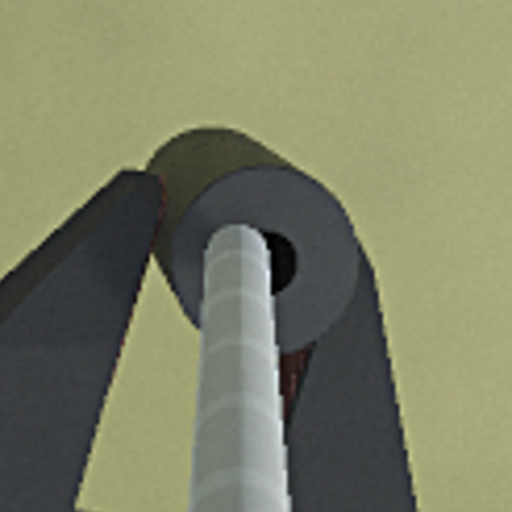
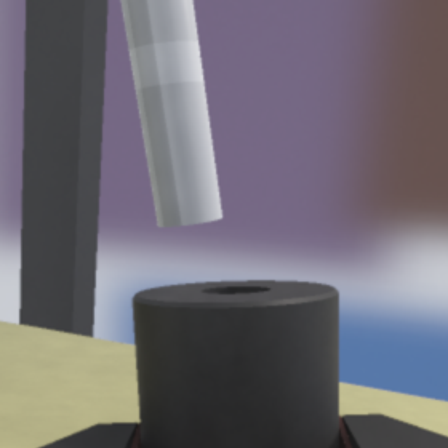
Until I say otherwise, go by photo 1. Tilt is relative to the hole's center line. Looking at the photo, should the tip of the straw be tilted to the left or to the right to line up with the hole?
To the left.

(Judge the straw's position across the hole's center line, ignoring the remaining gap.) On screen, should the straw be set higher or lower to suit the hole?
lower

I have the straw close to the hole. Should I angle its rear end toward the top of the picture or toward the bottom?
Top

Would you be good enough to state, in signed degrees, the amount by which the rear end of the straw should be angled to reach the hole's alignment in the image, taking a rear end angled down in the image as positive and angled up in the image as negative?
-3°

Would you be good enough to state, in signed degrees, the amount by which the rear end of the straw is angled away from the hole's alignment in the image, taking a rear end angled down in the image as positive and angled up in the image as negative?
+3°

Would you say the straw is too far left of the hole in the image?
Yes
